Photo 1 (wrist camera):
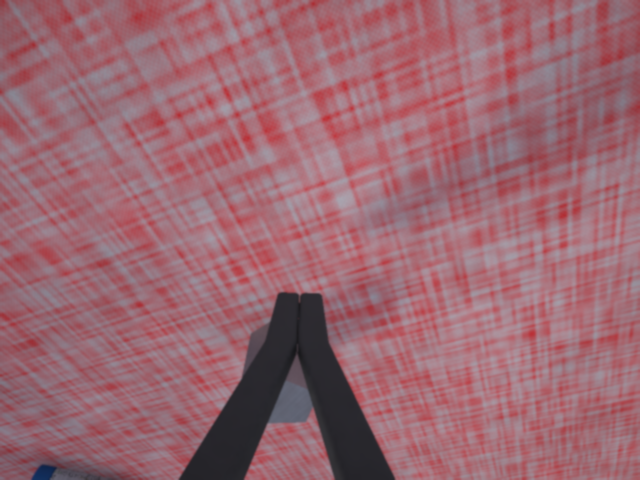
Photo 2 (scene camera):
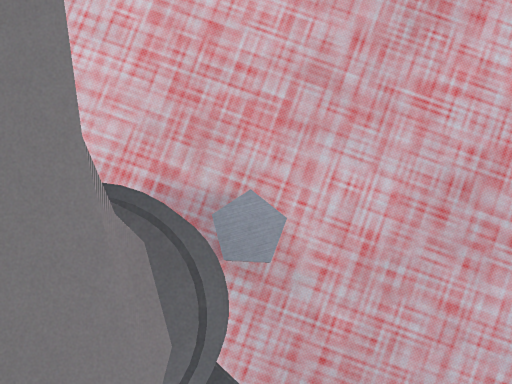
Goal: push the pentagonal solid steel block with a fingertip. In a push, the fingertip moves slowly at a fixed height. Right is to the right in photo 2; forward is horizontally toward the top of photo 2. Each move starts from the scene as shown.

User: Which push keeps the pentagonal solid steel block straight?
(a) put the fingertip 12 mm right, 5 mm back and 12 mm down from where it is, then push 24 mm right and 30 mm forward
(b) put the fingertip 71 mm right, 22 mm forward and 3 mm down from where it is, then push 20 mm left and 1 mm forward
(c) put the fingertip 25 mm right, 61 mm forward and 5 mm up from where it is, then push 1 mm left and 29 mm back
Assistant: (a)
